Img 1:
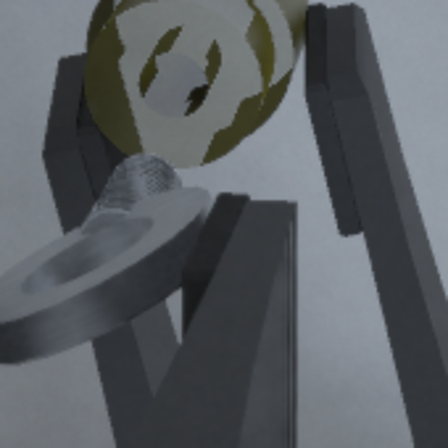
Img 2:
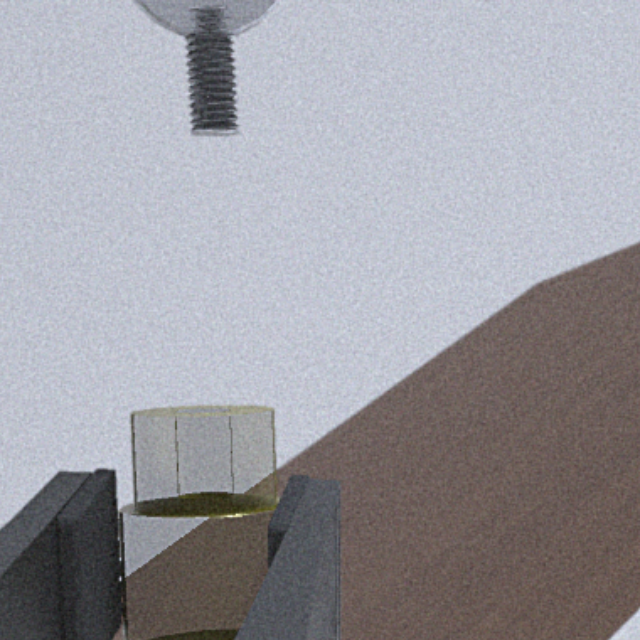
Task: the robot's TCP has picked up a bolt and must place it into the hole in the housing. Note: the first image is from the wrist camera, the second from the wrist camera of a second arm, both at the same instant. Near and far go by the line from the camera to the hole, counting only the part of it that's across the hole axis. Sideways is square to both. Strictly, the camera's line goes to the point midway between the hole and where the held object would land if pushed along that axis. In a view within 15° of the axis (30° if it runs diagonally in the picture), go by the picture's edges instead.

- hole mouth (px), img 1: (173, 85)
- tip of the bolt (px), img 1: (147, 185)
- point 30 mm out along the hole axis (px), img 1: (110, 206)
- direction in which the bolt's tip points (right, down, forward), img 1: [-0.05, -0.31, 0.95]
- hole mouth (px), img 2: (202, 410)
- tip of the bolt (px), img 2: (215, 134)
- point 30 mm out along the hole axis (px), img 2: (191, 105)
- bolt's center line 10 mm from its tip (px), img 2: (209, 31)
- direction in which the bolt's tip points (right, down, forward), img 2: [0.03, 0.99, 0.10]
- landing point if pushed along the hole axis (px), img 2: (225, 410)
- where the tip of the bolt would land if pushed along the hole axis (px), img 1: (200, 78)
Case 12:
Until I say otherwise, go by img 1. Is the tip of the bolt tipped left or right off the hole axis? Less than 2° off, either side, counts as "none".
none
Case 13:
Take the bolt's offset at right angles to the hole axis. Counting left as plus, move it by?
2 mm
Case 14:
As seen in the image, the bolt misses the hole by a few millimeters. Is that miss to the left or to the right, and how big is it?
To the right, 2 mm
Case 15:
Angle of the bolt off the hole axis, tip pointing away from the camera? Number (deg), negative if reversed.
-1
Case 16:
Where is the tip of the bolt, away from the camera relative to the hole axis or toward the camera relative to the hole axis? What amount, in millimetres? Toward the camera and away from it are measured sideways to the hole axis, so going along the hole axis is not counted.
toward, 1 mm
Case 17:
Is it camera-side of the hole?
Yes.
